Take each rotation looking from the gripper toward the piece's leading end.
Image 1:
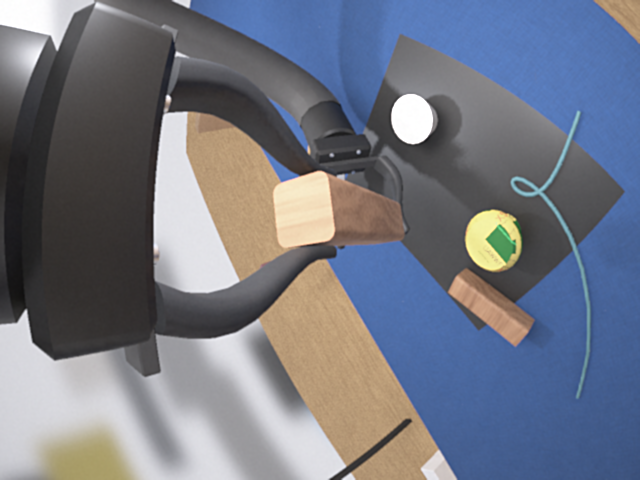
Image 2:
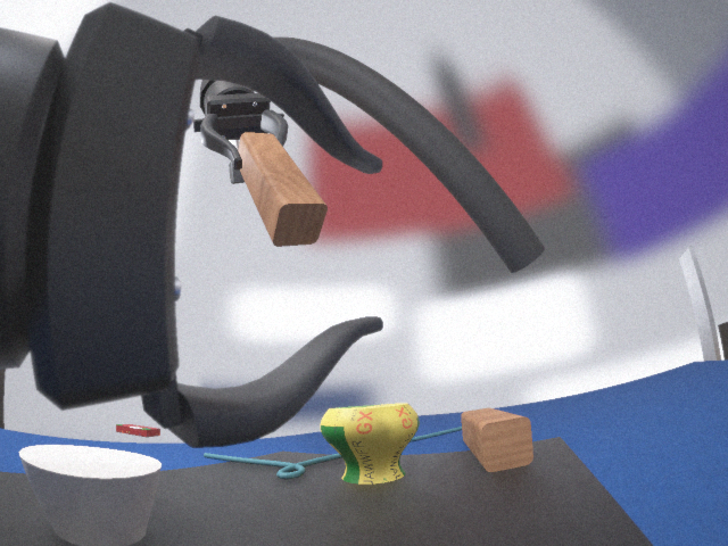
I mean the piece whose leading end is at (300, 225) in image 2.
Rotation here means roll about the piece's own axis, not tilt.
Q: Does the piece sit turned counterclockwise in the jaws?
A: yes
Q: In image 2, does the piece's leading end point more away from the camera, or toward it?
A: toward
